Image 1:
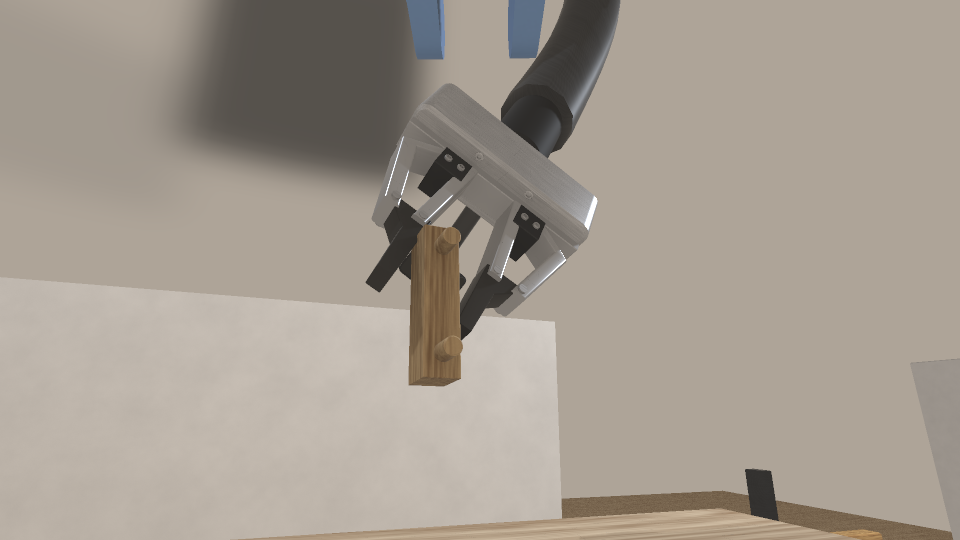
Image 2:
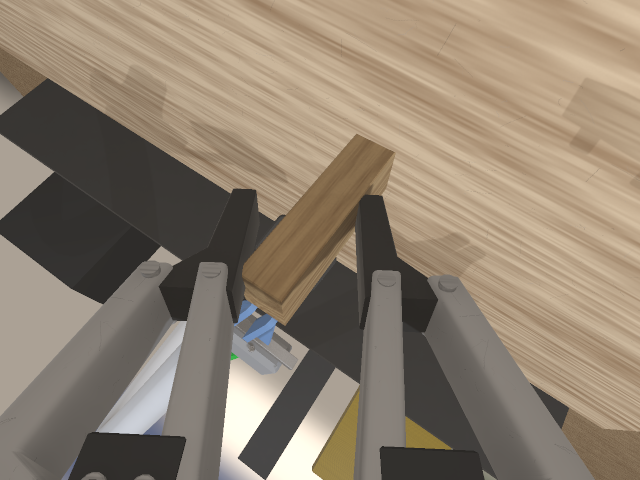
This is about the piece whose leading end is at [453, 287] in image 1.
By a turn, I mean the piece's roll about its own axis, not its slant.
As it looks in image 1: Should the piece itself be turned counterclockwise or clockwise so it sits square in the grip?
clockwise
